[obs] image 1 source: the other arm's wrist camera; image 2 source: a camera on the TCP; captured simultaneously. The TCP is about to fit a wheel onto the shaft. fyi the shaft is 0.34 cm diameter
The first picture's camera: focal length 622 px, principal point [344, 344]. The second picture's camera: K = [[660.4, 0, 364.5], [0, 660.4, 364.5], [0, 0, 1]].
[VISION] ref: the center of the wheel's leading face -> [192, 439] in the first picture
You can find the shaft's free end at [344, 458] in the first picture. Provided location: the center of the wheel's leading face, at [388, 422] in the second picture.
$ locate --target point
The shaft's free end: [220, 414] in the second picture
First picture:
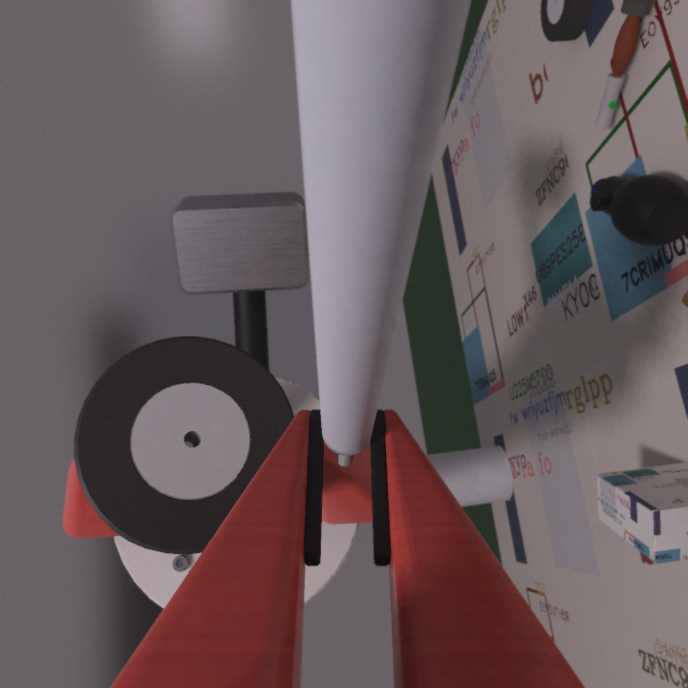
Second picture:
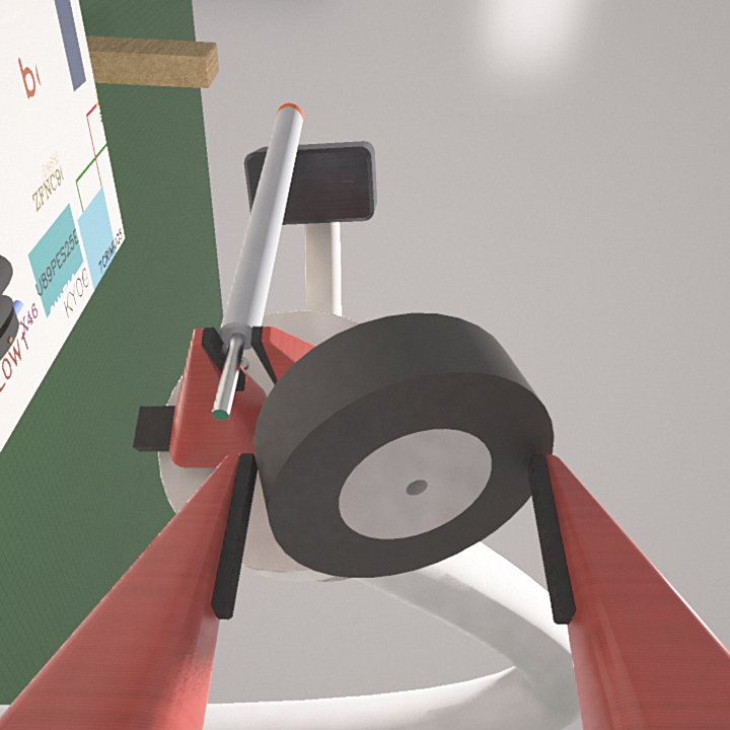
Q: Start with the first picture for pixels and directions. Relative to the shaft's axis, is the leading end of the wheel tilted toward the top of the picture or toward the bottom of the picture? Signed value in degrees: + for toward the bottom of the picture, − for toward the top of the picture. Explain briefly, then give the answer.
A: Leading end at [192, 439]
10 mm back along its center line: [188, 445]
If it were straight, that would be at [201, 449]
The difference has a component of 3.2 px toward the top of the picture
At about 4.31 px/mm, that's 3.2 / 4.31 = 0.7 mm
Its rear end leans asin(0.7 / 10) = 4° that way, so its leading end points toward the bottom of the picture
Answer: 4

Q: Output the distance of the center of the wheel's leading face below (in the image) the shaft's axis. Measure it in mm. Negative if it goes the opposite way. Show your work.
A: Leading end at [192, 439], shaft at [344, 458]
Gap along the axis ≈ 7.6 mm
Pushed straight on, it lands at [184, 430]
Its miss has a component of 27.3 px toward the top of the picture
Scale that way ≈ 4.87 px/mm
Offset = 27.3 / 4.87 = 5.6 mm
Answer: -5.6

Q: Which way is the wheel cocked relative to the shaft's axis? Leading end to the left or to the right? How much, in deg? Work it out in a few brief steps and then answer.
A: Leading end at [192, 439]
10 mm back along its center line: [188, 445]
If it were straight, that would be at [201, 449]
The difference has a component of 13.3 px to the left
At about 4.36 px/mm, that's 13.3 / 4.36 = 3.1 mm
Its rear end leans asin(3.1 / 10) = 18° that way, so its leading end points to the right
Answer: right, 18°

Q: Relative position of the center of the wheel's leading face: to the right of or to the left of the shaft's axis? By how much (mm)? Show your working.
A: Leading end at [192, 439], shaft at [344, 458]
Gap along the axis ≈ 7.6 mm
Pushed straight on, it lands at [184, 430]
Its miss has a component of 161.5 px to the left
Scale that way ≈ 4.94 px/mm
Offset = 161.5 / 4.94 = 32.7 mm
Answer: left, 32.7 mm
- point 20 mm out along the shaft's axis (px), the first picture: [343, 476]
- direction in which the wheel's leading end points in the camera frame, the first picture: [0.32, -0.29, -0.90]
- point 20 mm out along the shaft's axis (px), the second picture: [199, 504]
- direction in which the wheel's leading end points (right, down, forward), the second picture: [-0.27, -0.62, 0.74]
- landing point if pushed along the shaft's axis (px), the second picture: [388, 389]

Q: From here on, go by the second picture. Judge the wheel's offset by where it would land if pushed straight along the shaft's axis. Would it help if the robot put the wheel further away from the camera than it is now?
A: Yes

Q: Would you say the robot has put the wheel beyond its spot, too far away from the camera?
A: No
